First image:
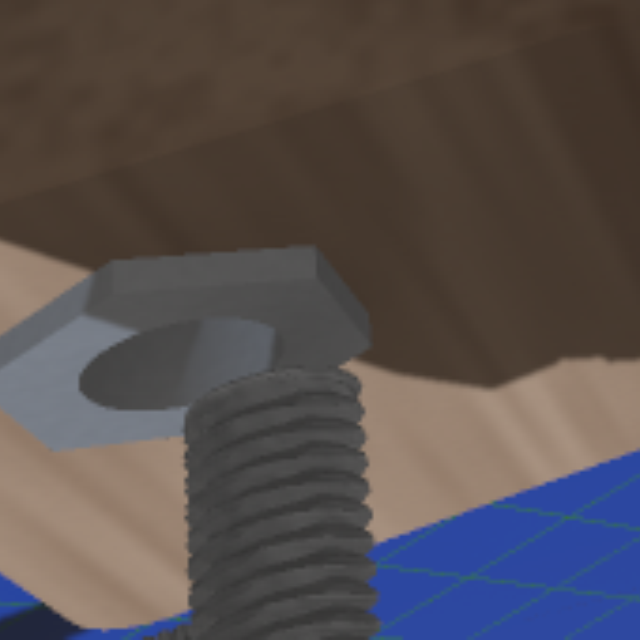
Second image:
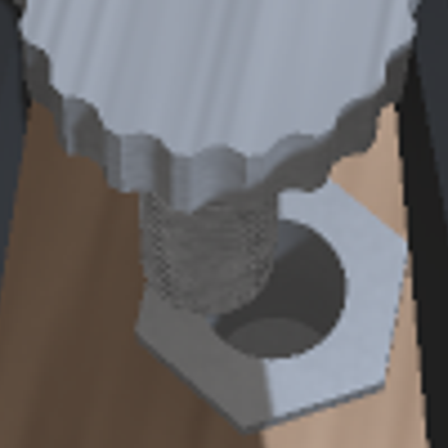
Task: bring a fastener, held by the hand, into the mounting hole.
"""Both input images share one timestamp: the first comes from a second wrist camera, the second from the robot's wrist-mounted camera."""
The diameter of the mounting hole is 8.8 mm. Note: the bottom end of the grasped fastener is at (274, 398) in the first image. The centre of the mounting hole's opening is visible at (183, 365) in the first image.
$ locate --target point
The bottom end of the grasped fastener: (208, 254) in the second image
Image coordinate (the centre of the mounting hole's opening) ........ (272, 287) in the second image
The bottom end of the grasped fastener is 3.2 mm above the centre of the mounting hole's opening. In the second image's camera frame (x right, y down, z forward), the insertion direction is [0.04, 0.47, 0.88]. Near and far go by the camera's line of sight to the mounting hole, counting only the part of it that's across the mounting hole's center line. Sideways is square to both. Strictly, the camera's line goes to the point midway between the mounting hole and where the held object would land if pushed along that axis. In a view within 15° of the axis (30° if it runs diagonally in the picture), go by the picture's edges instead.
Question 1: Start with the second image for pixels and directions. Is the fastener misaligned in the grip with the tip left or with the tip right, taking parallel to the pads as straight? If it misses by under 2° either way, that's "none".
none
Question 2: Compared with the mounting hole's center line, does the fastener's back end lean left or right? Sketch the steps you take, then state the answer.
Tip at (208, 254)
30 mm back along its center line: (215, 15)
If it were straight, that would be at (187, 48)
The difference has a component of 30.1 px right
At about 20.75 px/mm, that's 30.1 / 20.75 = 1.5 mm
Its back end leans asin(1.5 / 30) = 3° that way, so its tip points left
So: right
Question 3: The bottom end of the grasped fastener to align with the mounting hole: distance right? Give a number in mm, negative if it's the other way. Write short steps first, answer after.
Tip at (208, 254), mounting hole at (272, 287)
Gap along the axis ≈ 3.2 mm
Pushed straight in, it lands at (209, 272)
Its miss has a component of 62.0 px left
Scale that way ≈ 16.73 px/mm
Offset = 62.0 / 16.73 = 3.7 mm
So: 3.7
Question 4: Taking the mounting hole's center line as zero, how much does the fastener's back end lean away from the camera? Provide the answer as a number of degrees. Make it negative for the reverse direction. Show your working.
If it were straight, the fastener would be seen about 19° from end-on
It's seen about 22° from end-on
Its back end leans 22 - 19 = 3° away from the camera, so its tip points toward the camera
So: 3
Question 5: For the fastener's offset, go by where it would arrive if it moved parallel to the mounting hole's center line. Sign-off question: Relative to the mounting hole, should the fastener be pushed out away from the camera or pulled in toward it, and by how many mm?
In toward the camera, 1.2 mm
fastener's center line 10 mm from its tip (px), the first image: (284, 607)
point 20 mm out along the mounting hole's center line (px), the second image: (269, 166)
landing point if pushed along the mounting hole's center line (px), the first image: (270, 339)
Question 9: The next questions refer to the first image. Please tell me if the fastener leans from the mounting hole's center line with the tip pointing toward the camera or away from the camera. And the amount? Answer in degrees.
4° toward
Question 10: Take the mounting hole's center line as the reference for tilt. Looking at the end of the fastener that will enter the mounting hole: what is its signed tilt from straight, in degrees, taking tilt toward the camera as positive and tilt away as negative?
4°
